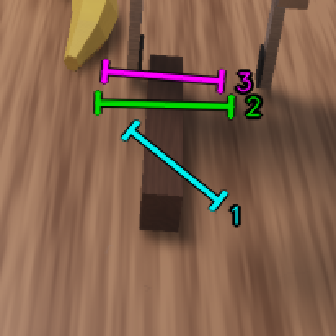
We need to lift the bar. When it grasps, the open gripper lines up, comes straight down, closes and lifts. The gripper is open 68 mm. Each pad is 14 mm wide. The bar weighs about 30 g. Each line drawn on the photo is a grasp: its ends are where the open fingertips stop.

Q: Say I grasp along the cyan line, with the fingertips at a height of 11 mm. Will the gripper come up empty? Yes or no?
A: No
